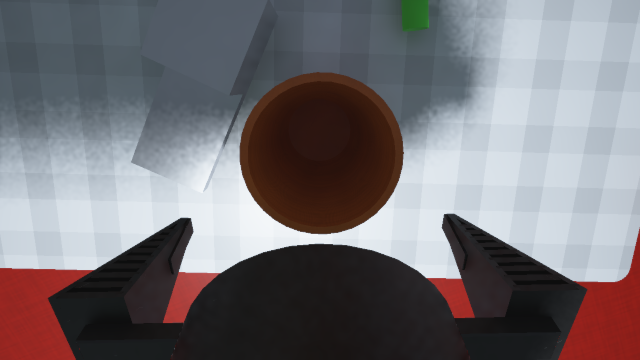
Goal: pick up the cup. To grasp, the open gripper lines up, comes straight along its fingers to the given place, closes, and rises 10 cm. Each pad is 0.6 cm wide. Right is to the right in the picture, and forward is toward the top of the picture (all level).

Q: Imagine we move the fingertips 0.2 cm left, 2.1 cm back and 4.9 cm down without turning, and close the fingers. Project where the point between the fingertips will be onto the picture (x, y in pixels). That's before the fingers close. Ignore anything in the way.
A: (312, 230)

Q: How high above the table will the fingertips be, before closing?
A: 7.9 cm

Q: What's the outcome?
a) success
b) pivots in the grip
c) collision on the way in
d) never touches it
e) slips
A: d

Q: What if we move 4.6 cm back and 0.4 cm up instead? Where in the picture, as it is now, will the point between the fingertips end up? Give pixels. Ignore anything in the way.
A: (318, 336)

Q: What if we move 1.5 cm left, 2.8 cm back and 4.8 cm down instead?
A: (288, 242)

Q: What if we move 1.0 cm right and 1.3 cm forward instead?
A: (344, 189)

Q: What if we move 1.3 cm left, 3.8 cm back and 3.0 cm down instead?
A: (290, 277)

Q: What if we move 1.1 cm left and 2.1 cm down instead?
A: (291, 206)

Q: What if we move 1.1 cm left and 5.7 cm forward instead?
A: (286, 66)

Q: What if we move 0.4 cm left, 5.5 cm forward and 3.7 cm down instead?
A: (308, 76)
